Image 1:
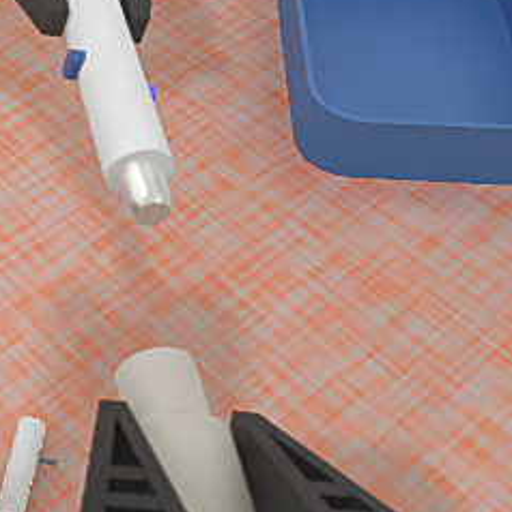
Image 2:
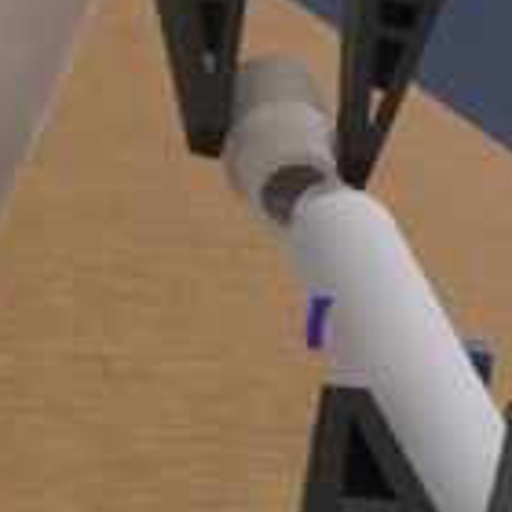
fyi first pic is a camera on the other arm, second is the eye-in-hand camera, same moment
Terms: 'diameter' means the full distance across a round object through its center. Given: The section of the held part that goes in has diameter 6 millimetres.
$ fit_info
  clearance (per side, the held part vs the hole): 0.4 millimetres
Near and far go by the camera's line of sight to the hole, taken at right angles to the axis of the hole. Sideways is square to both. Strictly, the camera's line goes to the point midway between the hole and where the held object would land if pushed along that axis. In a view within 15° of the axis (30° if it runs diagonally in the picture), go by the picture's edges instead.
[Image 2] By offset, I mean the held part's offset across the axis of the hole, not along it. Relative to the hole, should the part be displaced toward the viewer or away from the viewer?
Away from the viewer

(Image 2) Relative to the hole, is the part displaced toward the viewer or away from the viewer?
Toward the viewer

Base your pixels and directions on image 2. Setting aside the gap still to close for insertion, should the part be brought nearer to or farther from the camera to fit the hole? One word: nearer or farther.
farther

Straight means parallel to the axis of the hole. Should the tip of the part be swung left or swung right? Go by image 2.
It should be swung right.

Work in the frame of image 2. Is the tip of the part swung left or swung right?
It's swung left.
